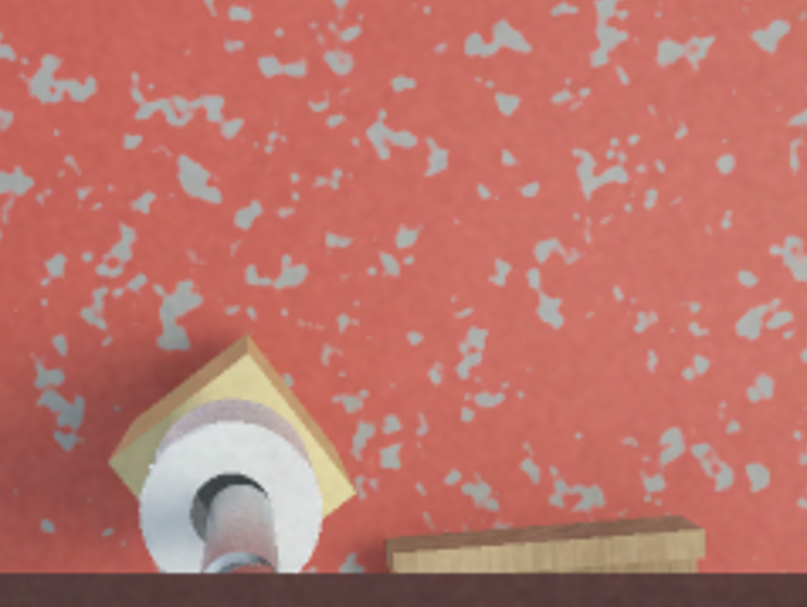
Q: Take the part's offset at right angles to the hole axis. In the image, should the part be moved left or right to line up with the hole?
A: Left
